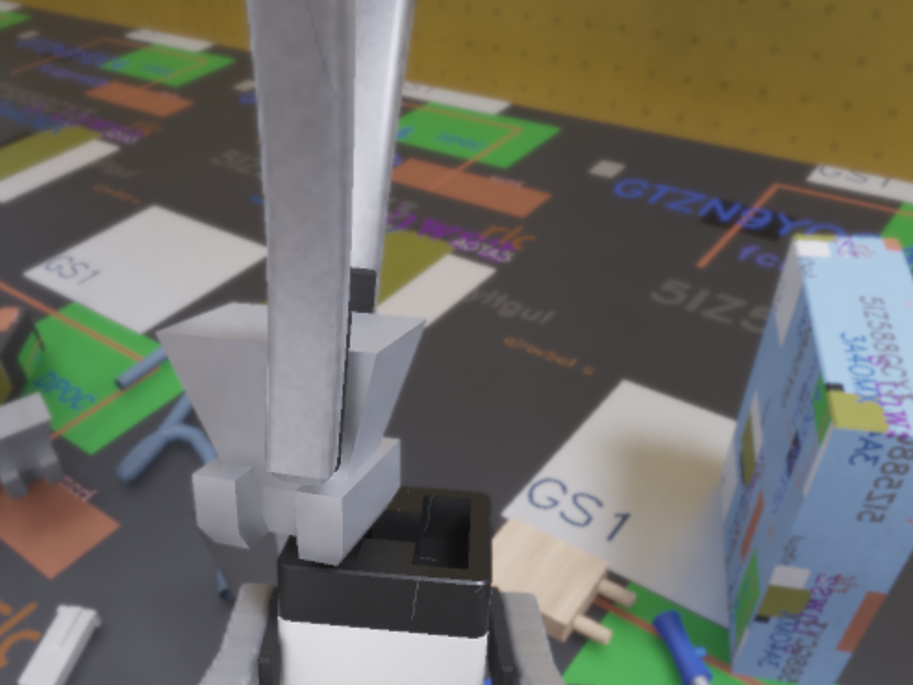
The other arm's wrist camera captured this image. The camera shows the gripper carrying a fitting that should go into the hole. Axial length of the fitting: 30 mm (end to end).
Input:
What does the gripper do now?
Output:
Roll the fitting 14° counterclockwise, as seen from its back end. Move the fitting 13.4 mm right and 3.1 mm away from the camera. Then push it straight in.
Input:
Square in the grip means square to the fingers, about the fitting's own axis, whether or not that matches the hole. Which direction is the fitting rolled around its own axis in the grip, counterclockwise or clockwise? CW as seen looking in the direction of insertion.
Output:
Clockwise
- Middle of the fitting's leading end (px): (304, 524)
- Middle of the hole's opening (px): (393, 524)
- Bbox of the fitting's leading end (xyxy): [216, 491, 385, 563]
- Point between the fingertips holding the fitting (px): (323, 431)
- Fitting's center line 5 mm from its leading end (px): (302, 493)
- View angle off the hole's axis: 63°
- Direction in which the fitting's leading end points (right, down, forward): [0.01, 0.92, 0.39]
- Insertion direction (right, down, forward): [-0.02, 0.92, 0.38]
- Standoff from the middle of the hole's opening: 1.6 mm
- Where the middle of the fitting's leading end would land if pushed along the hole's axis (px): (304, 533)
